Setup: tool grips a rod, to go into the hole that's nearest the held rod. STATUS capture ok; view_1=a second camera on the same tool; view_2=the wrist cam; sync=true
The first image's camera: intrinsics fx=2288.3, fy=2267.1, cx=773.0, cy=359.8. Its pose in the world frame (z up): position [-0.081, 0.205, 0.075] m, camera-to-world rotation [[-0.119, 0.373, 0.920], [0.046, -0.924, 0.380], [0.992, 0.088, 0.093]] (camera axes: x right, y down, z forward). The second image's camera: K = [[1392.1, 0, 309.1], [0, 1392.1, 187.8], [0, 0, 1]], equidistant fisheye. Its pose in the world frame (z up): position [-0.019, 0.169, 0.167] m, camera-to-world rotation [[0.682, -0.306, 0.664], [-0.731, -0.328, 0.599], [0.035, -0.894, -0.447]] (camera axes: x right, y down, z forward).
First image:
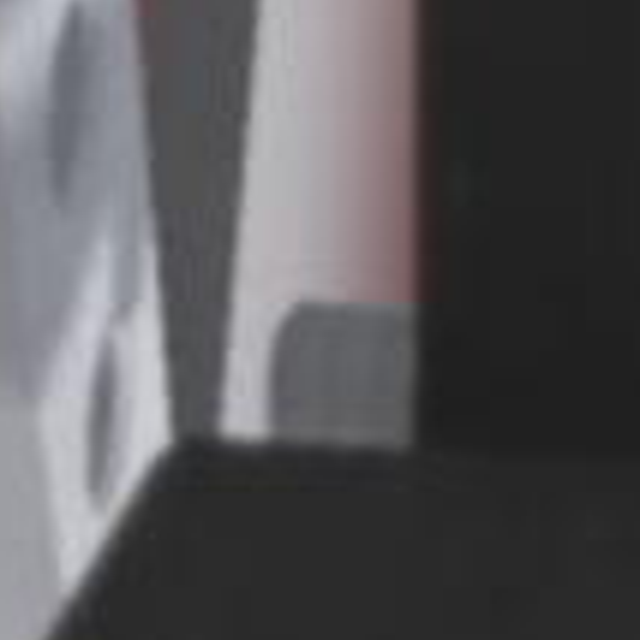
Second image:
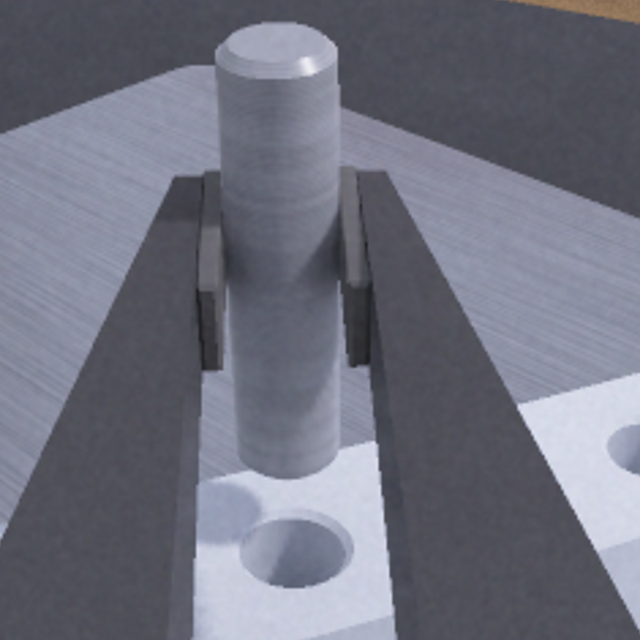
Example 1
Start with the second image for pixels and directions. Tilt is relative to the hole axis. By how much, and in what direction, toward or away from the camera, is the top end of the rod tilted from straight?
3° toward the camera
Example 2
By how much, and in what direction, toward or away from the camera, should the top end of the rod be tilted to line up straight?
3° away from the camera
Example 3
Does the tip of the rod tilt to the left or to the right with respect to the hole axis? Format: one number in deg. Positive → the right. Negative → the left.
3
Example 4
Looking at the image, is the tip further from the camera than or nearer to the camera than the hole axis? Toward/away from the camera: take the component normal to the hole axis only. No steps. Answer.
Further
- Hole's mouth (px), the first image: (110, 409)
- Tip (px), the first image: (279, 385)
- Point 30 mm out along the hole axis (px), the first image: (507, 442)
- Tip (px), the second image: (288, 452)
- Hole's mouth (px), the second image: (292, 546)
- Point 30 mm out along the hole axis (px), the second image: (299, 362)
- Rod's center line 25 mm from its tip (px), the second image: (283, 297)
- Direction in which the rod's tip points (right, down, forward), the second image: [0.01, 0.87, 0.49]
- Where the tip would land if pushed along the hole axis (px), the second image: (285, 520)
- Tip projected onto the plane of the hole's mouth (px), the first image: (126, 371)
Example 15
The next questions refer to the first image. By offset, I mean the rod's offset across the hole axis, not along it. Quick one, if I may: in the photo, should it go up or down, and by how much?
Down, 3 mm
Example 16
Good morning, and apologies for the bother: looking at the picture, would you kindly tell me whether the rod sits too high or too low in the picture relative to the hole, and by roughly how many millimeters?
Too high, by 3 mm
